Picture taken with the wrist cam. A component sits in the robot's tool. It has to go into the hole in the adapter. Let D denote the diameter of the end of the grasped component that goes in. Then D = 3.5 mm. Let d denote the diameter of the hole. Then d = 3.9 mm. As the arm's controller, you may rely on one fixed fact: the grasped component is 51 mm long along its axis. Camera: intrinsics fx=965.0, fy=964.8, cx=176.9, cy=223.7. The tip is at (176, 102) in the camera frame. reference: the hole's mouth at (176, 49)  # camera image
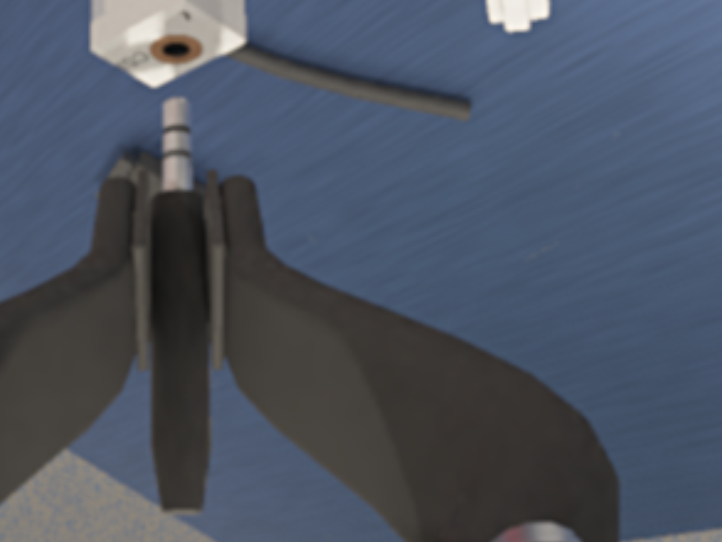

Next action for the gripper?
It's lined up and straight, so push it straight in.
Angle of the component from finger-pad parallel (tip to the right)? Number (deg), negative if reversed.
0
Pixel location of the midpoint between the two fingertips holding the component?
(178, 227)
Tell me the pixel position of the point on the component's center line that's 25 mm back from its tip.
(179, 284)
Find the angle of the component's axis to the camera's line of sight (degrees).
59°
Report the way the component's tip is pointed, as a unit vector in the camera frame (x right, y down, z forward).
[-0.01, -0.92, 0.40]
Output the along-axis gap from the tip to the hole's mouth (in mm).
8.1 mm
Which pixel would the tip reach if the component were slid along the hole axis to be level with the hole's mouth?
(176, 49)
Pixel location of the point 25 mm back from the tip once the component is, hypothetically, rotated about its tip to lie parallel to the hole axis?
(179, 284)
